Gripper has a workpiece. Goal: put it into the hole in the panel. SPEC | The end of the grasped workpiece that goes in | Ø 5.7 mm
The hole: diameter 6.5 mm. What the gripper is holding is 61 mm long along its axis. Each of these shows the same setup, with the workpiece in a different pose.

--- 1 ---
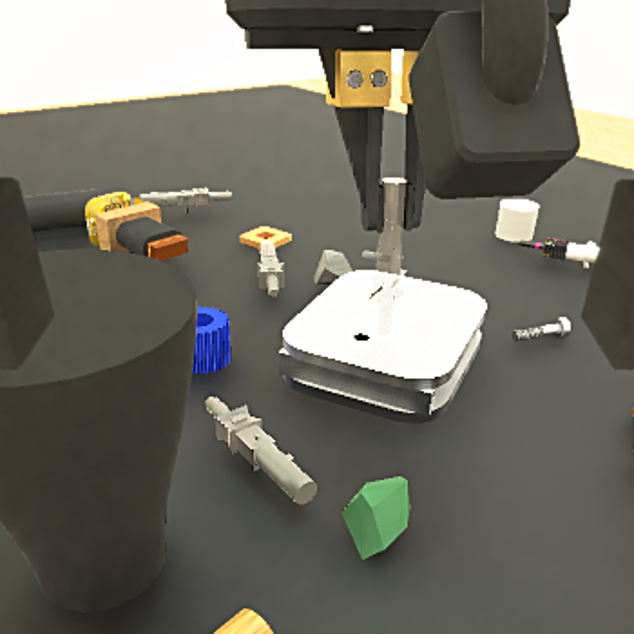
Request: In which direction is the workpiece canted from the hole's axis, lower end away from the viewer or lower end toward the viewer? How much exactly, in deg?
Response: Toward, 3°

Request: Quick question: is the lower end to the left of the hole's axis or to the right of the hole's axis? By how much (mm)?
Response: Right, 9.0 mm

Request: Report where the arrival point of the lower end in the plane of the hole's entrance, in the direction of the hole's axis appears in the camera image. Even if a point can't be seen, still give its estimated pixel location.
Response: (382, 345)

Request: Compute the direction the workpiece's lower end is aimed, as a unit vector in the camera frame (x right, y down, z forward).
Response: [-0.02, 0.87, 0.48]

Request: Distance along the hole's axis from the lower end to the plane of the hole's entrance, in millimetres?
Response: 5.5 mm

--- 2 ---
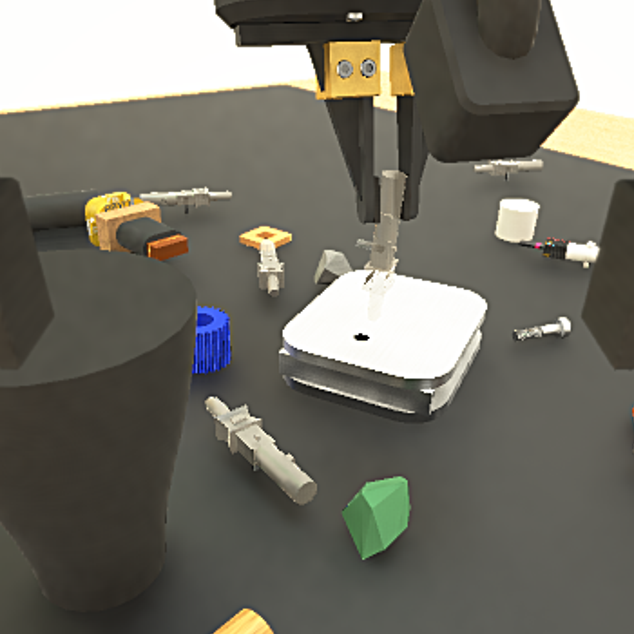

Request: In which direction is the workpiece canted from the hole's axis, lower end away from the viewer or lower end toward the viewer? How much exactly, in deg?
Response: Away, 4°

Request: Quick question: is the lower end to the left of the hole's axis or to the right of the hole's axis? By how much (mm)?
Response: Right, 4.4 mm

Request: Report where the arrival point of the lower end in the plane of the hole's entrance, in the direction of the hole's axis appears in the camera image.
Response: (372, 336)

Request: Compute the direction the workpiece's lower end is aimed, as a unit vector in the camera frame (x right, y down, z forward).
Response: [-0.08, 0.80, 0.59]

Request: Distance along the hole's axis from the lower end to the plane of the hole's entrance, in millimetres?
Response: 8.0 mm
